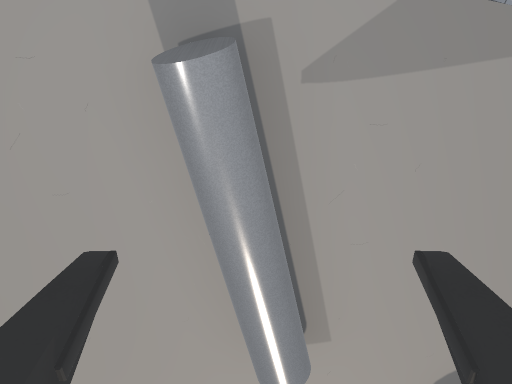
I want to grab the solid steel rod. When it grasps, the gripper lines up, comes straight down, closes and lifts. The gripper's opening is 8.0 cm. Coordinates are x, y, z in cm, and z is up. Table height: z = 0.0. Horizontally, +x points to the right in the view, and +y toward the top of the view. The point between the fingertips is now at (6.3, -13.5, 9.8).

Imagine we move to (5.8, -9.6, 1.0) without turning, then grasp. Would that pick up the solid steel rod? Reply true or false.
false

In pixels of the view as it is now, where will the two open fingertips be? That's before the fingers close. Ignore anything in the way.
(154, 39) and (354, 37)

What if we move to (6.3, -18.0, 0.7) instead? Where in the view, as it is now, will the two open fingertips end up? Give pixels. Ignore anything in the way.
(184, 210) and (342, 209)

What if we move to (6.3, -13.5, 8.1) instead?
(134, 219) and (395, 218)

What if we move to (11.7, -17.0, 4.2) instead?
(298, 238) and (488, 238)

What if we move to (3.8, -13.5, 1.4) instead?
(117, 133) and (299, 132)
